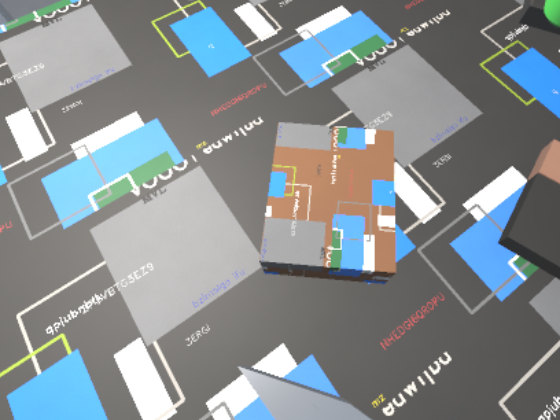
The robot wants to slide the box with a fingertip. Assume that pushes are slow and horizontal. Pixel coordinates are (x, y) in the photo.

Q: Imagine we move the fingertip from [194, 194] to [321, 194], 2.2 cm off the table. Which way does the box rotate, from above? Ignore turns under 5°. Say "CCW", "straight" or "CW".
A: straight
